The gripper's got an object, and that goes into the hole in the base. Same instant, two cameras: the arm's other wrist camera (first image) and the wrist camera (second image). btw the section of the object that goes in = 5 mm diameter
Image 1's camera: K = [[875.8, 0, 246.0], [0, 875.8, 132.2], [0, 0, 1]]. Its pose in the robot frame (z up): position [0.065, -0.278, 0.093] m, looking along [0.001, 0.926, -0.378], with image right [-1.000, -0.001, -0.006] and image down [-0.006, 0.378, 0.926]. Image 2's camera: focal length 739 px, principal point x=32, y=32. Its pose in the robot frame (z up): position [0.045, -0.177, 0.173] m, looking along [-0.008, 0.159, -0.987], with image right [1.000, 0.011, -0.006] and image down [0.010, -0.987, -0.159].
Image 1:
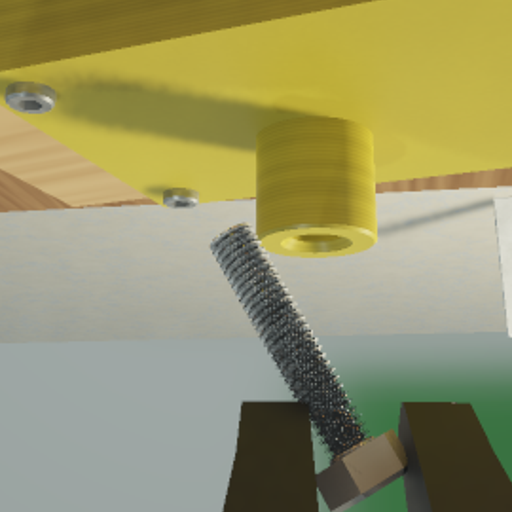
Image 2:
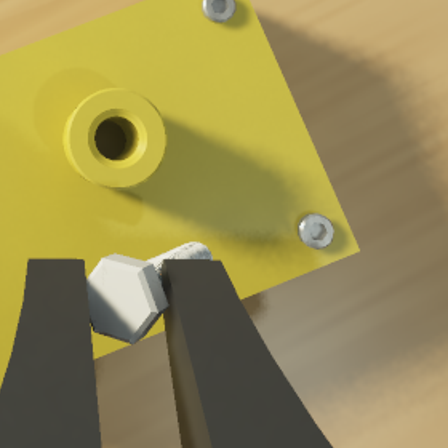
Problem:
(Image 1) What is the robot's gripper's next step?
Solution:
Tilt the object's rear end 29° to the left, pivoting on its tip. Move the object 9.6 mm to the right and 16.7 mm away from the viewer. Then push it straight in.
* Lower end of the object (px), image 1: x=229, y=235
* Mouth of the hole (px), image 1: x=316, y=243
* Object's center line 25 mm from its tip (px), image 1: x=359, y=464
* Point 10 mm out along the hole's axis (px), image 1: x=318, y=327
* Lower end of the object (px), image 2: x=196, y=260
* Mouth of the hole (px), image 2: x=117, y=138
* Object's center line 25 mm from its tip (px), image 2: x=125, y=296
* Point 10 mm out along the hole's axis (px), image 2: x=125, y=137
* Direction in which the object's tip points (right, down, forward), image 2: [0.50, 0.11, 0.86]
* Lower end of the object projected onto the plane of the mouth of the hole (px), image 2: x=190, y=256
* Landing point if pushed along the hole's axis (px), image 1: x=229, y=201
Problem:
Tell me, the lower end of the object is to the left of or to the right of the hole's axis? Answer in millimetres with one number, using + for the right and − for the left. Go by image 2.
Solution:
10.0
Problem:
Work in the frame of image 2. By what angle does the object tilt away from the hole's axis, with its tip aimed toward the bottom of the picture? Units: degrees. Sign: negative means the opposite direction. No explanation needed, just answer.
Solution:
-2
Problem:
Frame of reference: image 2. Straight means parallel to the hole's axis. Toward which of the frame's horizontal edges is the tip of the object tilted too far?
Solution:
Toward the top edge
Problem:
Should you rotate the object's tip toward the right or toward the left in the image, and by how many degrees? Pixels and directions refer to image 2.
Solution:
Toward the left, 29°
